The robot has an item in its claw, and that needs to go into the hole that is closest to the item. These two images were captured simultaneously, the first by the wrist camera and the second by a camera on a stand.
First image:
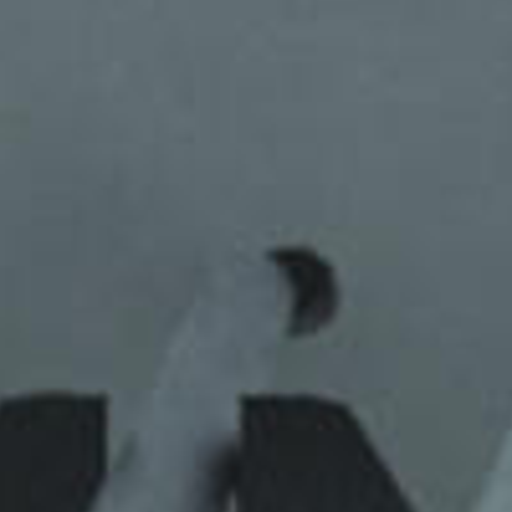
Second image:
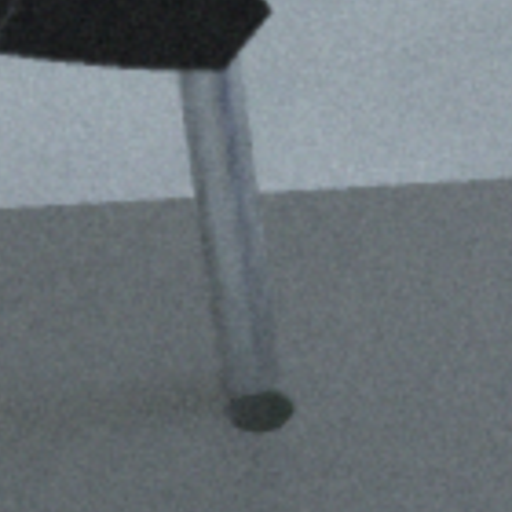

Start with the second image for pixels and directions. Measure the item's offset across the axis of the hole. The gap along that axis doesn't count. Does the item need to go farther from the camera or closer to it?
Closer to the camera, by 2.2 mm.
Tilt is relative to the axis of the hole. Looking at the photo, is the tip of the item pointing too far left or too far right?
It's pointing too far right.
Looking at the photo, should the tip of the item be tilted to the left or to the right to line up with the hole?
To the left.
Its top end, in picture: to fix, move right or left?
right
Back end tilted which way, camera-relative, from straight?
Away from the camera.
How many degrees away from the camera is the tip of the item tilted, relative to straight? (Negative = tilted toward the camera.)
-8°
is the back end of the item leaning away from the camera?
yes
